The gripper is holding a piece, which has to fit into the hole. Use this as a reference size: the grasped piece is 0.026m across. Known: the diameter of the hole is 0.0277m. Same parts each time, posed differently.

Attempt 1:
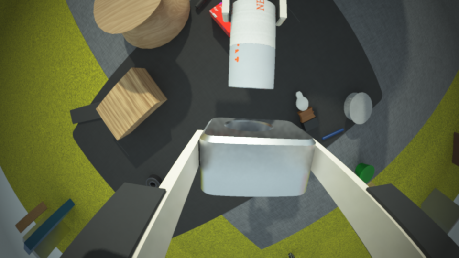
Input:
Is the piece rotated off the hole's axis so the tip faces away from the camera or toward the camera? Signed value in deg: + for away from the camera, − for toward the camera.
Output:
0.0
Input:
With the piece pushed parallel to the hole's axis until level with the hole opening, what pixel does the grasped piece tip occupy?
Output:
(248, 125)
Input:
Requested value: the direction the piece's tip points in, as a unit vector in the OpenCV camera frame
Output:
[-0.04, 0.97, 0.24]

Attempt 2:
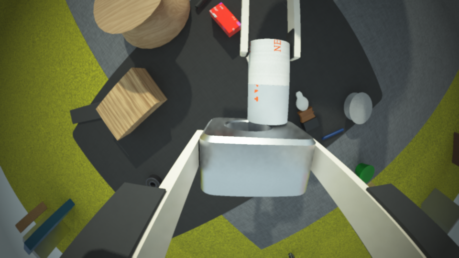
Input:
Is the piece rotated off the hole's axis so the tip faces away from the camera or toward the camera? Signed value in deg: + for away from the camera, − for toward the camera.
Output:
0.7
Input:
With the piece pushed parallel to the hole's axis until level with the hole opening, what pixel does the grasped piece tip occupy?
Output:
(267, 122)
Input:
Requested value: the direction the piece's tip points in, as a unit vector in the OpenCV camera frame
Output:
[-0.01, 0.97, 0.25]

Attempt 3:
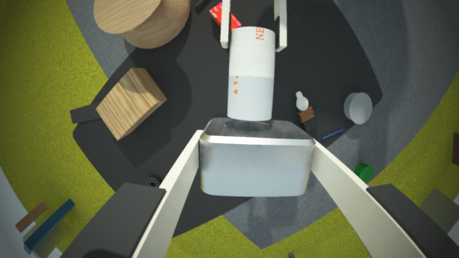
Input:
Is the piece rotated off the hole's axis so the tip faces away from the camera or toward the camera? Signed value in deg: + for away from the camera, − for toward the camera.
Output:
0.0
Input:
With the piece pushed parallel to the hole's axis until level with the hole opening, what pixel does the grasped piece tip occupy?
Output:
(248, 125)
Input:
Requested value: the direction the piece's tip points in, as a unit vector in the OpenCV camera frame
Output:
[-0.04, 0.97, 0.24]
